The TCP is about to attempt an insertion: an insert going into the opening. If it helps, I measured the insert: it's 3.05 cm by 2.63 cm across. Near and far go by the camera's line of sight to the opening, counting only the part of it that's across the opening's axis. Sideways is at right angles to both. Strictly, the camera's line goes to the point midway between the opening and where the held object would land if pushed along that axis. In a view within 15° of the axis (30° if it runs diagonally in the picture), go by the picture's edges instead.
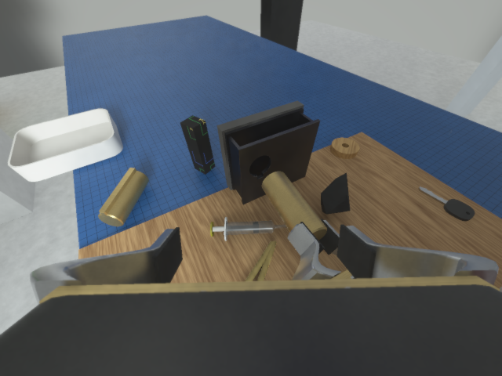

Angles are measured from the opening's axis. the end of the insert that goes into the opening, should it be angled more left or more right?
left
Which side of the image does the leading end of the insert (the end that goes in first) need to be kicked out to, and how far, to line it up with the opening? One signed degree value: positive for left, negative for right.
5°
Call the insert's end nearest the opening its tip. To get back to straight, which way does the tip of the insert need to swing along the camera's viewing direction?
Toward the camera
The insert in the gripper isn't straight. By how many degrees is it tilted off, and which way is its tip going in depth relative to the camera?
3°, tip away from the camera
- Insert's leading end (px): [273, 180]
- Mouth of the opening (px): [260, 166]
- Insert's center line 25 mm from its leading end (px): [285, 198]
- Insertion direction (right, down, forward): [-0.49, -0.67, 0.56]
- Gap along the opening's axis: 24.1 mm
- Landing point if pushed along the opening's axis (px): [260, 166]
